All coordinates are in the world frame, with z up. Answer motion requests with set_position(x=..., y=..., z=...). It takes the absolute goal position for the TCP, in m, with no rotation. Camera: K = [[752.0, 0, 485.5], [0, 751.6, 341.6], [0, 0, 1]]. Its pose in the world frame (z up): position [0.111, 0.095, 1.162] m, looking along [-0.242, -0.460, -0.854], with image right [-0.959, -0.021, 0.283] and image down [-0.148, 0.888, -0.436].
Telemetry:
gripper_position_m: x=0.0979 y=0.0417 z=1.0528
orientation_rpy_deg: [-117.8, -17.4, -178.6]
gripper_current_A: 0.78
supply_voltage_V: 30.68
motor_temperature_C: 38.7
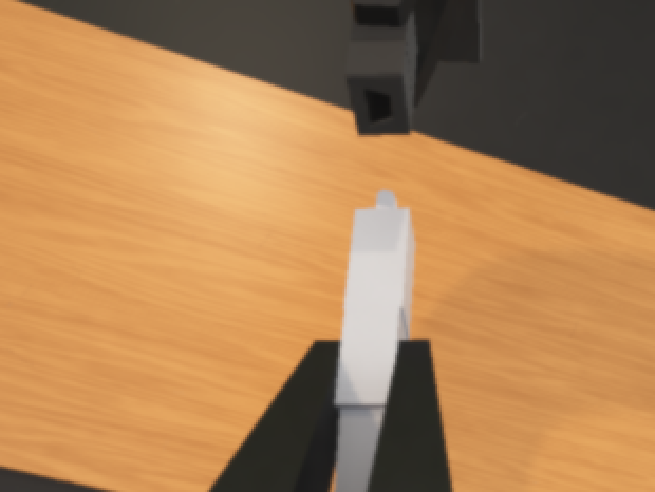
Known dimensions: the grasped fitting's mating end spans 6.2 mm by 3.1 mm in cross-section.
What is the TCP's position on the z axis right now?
1.0528
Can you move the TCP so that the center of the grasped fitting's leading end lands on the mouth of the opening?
set_position(x=0.1029, y=0.0383, z=1.0707)
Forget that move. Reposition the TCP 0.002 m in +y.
set_position(x=0.0979, y=0.0437, z=1.0528)
